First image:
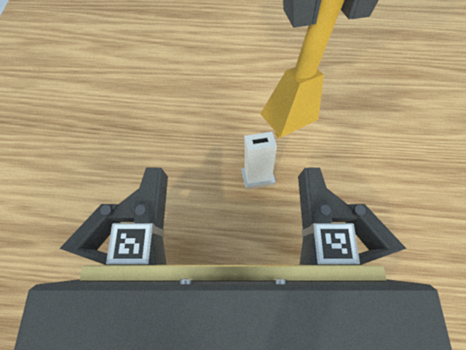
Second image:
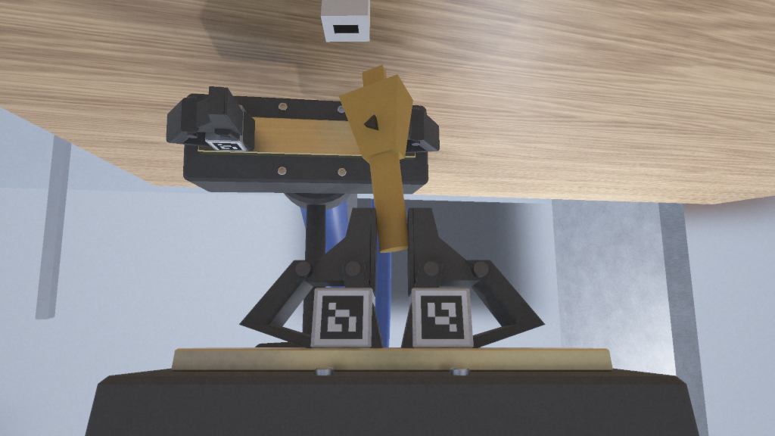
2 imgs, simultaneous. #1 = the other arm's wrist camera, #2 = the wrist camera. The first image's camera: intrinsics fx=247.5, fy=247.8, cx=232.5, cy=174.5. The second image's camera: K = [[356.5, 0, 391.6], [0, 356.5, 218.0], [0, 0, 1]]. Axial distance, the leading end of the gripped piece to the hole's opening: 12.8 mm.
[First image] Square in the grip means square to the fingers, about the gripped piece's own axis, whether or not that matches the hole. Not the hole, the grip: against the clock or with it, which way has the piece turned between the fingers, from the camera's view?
against
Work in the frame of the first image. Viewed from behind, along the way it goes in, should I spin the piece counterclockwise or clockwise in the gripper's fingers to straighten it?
clockwise
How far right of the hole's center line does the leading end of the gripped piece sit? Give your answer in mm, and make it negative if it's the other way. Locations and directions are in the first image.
12.6
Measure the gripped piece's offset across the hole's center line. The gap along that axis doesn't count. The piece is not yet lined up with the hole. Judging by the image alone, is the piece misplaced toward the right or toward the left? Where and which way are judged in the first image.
Toward the right
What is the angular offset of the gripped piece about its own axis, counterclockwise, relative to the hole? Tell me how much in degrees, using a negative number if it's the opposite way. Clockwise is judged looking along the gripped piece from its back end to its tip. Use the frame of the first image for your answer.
22.2
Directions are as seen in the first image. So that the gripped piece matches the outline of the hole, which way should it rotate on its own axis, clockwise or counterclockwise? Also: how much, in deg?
clockwise, 22.2°
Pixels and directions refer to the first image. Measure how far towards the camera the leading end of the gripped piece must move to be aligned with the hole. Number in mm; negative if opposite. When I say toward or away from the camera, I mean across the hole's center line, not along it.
-4.7
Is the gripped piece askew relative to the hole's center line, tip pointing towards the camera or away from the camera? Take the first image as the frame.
away
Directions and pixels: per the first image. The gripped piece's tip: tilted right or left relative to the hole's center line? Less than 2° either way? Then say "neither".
left
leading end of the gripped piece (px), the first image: [283, 133]
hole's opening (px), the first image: [260, 140]
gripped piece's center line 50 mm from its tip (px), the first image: [314, 46]
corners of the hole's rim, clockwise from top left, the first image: [252, 139], [267, 137], [268, 141], [253, 144]
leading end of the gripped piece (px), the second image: [373, 70]
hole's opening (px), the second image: [346, 29]
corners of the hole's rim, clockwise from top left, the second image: [333, 25], [357, 25], [358, 32], [334, 33]
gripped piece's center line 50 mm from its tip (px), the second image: [387, 186]
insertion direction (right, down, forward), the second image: [-0.01, -0.93, 0.36]
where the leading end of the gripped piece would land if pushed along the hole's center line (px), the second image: [373, 46]
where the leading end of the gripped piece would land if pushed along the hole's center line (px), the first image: [280, 148]
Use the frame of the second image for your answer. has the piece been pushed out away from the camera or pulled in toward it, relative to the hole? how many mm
pushed out away from the camera, 7.4 mm
